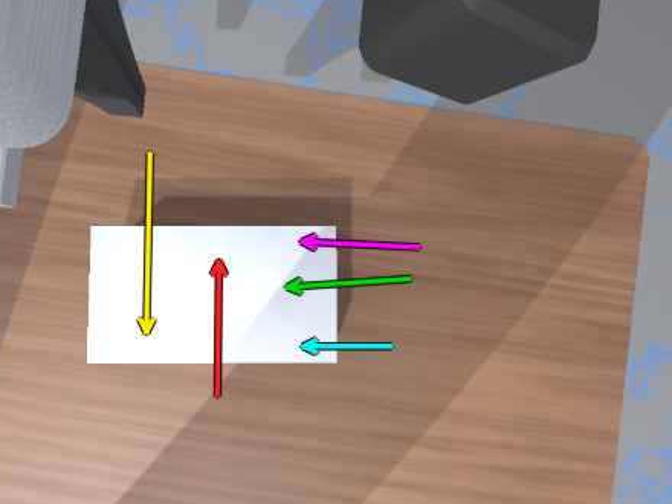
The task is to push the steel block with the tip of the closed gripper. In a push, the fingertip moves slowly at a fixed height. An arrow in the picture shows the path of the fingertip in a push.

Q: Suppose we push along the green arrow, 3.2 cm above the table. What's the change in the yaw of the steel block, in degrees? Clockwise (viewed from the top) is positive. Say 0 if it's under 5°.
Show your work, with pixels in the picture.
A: The push goes from [410, 278] to [287, 287].
In the picture, it goes mostly left.
The center of mass is at [220, 293]. Projected to the push's height, it's at [215, 293].
The push's line passes through the center of mass.
Pushing left, through the center of mass, slides it with almost no turn.
Answer: 0
